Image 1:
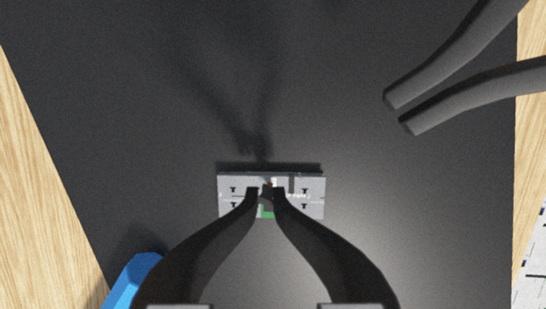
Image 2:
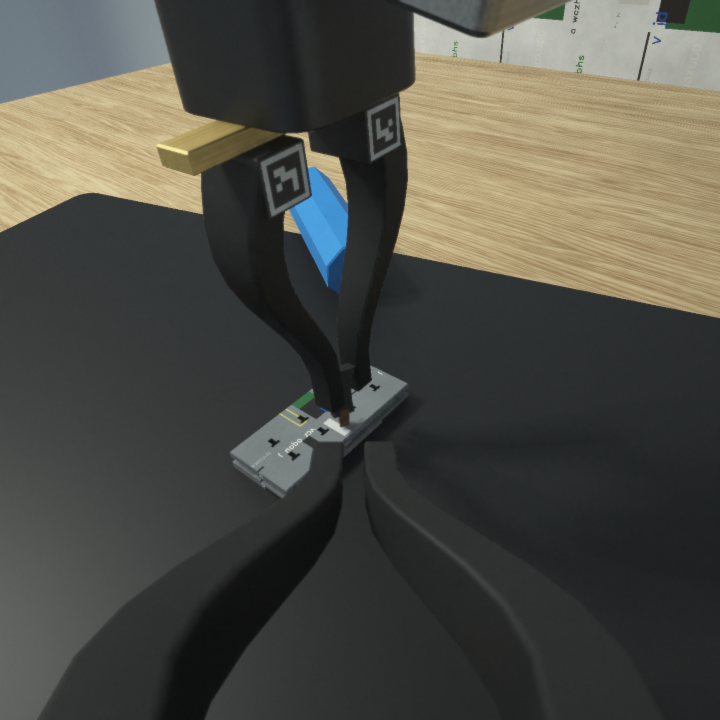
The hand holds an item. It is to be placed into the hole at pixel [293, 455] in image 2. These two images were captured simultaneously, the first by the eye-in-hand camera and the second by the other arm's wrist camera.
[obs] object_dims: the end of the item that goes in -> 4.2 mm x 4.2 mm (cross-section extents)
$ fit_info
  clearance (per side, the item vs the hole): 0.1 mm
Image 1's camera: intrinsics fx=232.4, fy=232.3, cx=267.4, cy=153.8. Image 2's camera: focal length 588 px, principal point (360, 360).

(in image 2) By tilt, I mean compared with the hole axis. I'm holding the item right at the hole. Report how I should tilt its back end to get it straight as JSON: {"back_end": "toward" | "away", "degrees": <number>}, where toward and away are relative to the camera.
{"back_end": "toward", "degrees": 2.8}
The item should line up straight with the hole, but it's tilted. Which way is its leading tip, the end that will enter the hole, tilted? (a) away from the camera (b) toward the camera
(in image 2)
b
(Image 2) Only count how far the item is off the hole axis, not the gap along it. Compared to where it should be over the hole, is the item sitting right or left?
right
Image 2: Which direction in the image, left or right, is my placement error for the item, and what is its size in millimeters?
Right, 22.1 mm
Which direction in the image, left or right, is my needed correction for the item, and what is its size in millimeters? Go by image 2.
Left, 22.1 mm
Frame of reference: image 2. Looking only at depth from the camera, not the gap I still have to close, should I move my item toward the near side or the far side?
Toward the near side.
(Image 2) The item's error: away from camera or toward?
Away from the camera.
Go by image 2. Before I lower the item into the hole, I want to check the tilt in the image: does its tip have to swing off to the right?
Yes
